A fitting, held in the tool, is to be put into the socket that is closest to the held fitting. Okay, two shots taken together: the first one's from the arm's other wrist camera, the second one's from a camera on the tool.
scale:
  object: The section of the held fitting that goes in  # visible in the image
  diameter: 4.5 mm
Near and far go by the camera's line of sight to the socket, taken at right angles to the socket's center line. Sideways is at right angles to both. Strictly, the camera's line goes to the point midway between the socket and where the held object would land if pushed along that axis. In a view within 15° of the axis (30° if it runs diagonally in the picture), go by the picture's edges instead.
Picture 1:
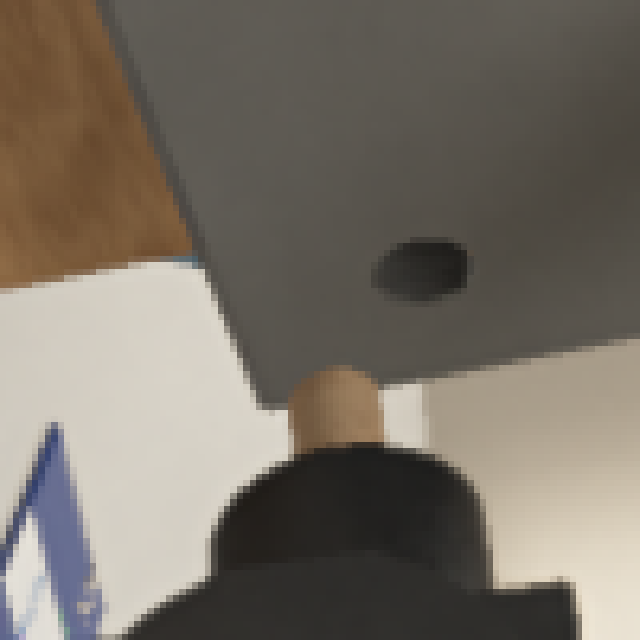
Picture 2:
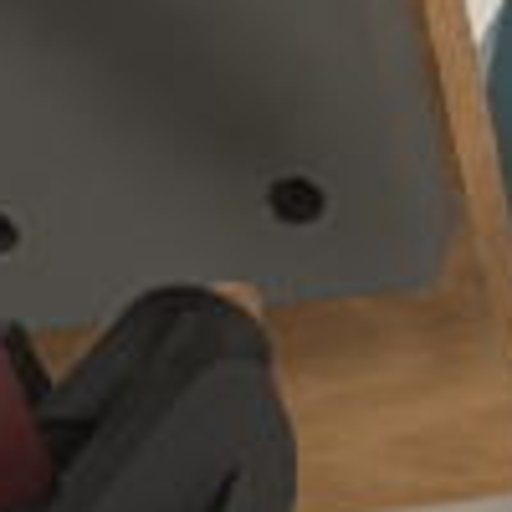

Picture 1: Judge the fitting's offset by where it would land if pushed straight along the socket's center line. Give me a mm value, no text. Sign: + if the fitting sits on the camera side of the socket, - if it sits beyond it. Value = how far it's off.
3.1
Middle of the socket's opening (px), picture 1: (424, 273)
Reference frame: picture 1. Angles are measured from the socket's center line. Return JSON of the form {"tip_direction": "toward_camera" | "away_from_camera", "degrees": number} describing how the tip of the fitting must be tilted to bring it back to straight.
{"tip_direction": "toward_camera", "degrees": 7}
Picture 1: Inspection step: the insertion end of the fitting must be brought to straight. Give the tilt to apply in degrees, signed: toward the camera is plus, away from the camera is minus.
7°
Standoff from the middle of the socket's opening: 9.0 mm
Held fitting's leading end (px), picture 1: (334, 400)
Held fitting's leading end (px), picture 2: (237, 301)
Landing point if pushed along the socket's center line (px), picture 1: (325, 246)
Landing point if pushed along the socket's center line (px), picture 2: (267, 249)
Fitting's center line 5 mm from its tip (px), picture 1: (343, 492)
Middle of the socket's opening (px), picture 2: (295, 202)
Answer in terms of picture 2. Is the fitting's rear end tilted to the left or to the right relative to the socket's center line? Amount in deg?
Left, 7°
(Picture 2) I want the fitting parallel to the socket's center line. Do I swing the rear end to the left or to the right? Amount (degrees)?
Right, 7°
